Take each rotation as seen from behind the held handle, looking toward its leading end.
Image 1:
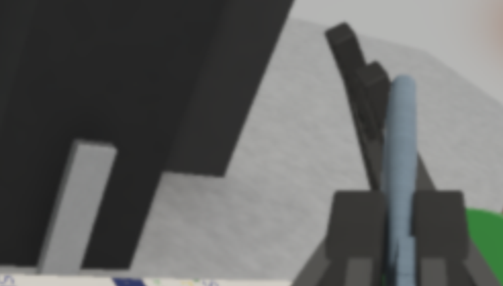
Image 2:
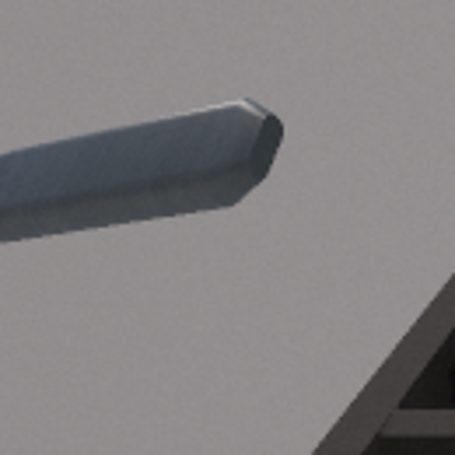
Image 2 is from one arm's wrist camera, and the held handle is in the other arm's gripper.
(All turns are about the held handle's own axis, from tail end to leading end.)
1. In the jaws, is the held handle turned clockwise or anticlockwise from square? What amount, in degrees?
9.2° clockwise
